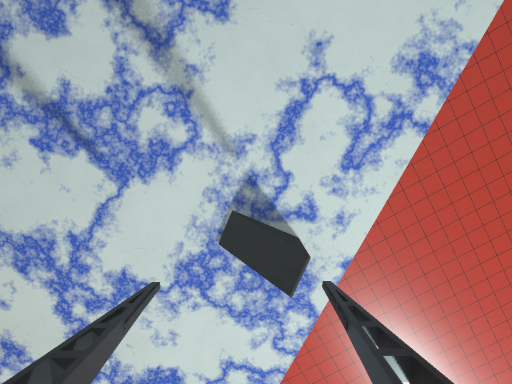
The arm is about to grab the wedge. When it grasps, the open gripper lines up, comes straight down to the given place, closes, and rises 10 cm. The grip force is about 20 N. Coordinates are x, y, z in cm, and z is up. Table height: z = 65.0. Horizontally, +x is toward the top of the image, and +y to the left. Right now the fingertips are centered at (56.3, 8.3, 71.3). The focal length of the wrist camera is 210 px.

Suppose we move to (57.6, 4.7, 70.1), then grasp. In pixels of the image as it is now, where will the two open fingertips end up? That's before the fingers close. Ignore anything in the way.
(216, 258) and (367, 257)

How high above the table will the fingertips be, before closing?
5.1 cm

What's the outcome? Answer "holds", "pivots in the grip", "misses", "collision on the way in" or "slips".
misses
